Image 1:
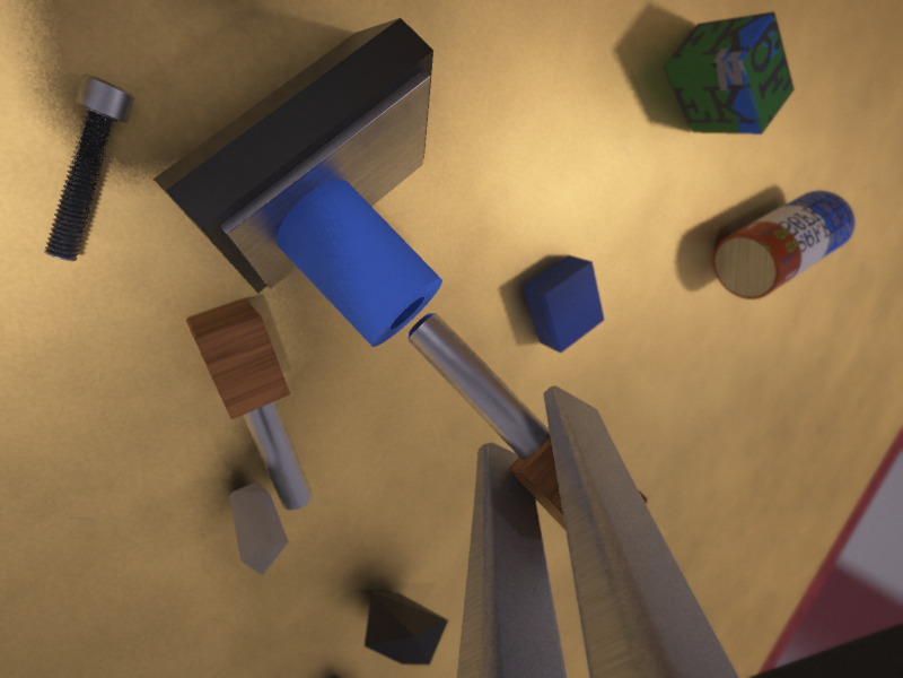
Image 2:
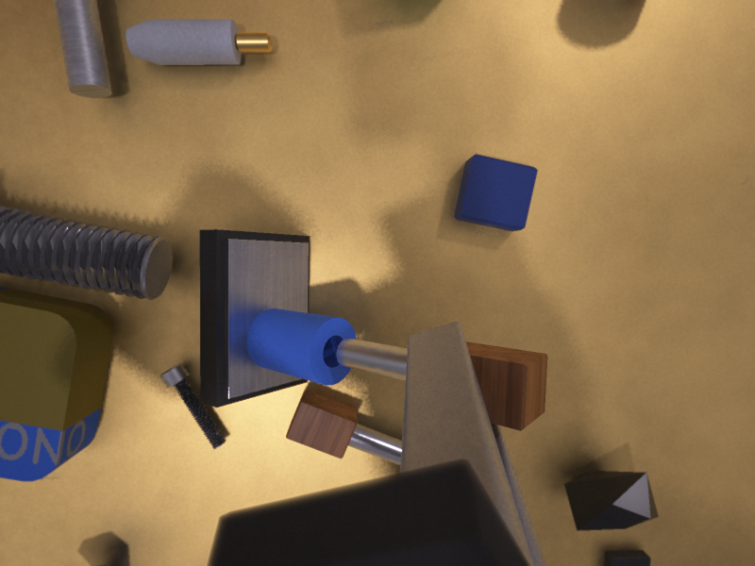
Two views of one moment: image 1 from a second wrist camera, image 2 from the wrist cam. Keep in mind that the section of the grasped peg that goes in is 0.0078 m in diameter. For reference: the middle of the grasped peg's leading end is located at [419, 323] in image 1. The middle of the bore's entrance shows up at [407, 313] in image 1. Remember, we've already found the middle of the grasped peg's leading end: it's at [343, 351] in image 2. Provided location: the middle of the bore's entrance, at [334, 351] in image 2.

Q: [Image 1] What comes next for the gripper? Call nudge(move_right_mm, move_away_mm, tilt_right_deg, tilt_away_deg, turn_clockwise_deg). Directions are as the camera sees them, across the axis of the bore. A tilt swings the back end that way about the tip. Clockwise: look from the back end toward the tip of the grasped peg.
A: nudge(-0.3, -0.5, 0, 0, 0)
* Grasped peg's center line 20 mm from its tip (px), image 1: [490, 397]
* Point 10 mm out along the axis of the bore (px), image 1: [442, 350]
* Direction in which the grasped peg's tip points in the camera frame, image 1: [-0.69, -0.72, 0.07]
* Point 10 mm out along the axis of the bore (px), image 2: [362, 357]
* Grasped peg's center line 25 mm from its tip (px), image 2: [420, 367]
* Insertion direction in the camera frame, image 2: [-0.79, -0.07, 0.61]
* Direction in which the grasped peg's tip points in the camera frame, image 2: [-0.79, -0.07, 0.61]
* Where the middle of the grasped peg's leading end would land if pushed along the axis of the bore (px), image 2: [335, 350]
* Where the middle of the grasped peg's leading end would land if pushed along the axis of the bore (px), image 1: [408, 312]

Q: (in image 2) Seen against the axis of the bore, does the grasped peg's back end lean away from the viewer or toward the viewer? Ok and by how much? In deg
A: 0 deg
